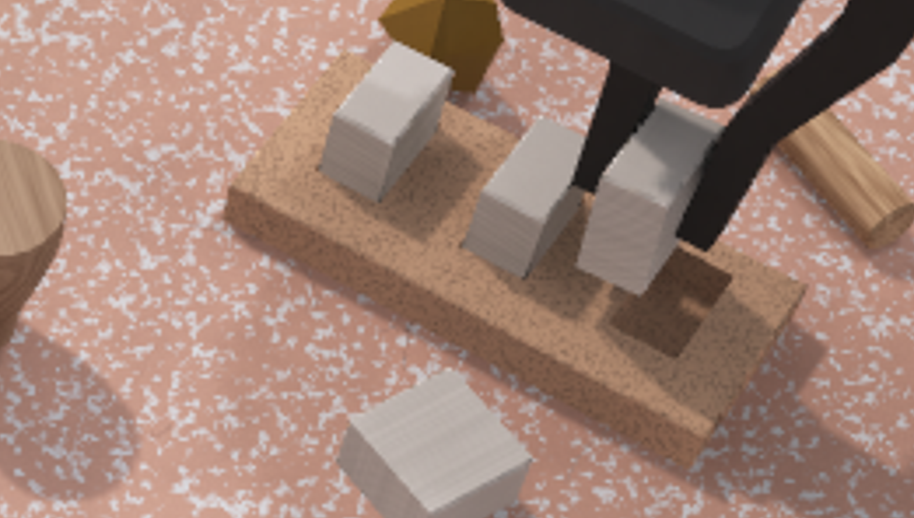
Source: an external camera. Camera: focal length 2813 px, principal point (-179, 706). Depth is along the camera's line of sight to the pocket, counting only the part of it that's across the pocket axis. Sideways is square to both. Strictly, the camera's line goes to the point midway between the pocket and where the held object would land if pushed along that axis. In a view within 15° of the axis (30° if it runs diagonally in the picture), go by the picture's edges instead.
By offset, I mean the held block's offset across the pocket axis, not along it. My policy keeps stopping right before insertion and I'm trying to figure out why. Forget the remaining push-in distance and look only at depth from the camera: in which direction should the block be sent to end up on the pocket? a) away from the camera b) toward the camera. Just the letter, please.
b
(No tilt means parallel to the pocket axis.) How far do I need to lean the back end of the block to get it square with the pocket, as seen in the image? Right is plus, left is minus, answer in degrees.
4°
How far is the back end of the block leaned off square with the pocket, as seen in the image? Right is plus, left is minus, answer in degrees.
-4°
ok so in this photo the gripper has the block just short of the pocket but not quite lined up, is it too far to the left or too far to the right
too far to the left
